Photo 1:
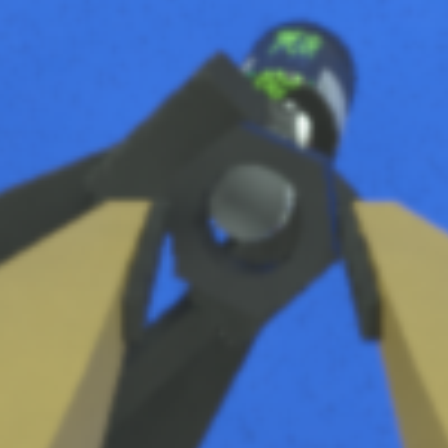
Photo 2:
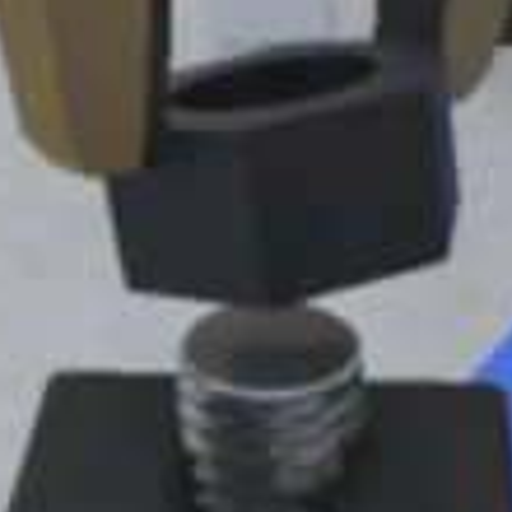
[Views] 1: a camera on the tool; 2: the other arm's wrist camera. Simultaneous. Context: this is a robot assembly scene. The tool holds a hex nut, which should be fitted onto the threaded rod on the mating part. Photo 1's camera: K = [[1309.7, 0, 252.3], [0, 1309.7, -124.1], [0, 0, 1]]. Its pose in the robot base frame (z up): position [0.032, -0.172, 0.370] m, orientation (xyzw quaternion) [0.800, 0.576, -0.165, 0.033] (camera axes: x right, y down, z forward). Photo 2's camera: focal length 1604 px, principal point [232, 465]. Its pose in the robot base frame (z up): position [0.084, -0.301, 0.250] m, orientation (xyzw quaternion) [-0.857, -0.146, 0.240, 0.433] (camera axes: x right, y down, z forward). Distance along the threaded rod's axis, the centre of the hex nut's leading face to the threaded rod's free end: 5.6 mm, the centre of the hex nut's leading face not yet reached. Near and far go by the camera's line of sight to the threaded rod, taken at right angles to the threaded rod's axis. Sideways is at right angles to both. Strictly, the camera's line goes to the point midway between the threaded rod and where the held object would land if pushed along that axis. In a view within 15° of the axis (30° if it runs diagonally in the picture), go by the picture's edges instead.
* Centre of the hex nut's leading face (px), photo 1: [259, 211]
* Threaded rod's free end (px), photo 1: [246, 197]
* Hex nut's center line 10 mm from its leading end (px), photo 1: [248, 220]
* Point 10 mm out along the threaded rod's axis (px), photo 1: [234, 225]
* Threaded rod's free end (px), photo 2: [270, 343]
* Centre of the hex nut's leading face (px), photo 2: [297, 247]
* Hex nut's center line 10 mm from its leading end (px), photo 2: [272, 85]
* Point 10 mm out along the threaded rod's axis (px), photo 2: [270, 197]
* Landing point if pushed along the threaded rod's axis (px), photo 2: [296, 327]
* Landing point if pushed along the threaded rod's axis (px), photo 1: [266, 196]
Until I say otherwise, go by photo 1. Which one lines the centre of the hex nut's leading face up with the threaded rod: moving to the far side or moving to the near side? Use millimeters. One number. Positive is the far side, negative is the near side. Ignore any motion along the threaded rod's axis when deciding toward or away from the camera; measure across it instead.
+1.3
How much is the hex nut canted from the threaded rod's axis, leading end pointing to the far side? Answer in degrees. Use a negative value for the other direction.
+13
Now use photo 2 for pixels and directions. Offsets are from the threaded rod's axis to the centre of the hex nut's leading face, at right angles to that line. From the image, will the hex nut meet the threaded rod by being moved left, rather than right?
Yes
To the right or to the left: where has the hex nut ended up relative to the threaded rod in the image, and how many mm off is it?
To the right, 1.7 mm
